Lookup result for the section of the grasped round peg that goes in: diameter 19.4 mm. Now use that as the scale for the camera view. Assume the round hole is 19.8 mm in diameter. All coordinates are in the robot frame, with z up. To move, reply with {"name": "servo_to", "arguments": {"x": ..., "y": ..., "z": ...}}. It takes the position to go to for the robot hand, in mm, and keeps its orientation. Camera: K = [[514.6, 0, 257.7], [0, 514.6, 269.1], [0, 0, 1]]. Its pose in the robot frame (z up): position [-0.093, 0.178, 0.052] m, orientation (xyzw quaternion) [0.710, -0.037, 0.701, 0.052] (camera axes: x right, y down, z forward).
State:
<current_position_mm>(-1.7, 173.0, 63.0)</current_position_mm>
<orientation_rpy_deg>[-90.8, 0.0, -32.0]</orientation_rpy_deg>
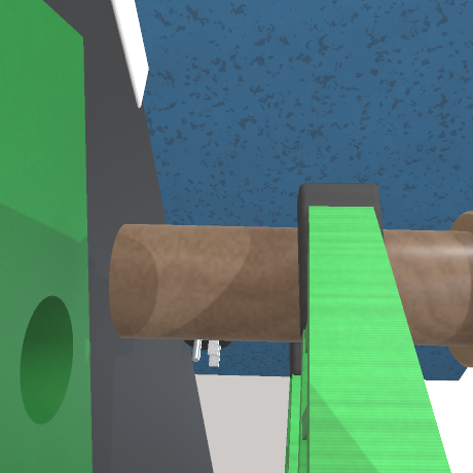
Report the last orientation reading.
[-90.8, 0.0, -32.0]

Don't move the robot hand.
{"name": "servo_to", "arguments": {"x": -1.7, "y": 173.0, "z": 63.0}}
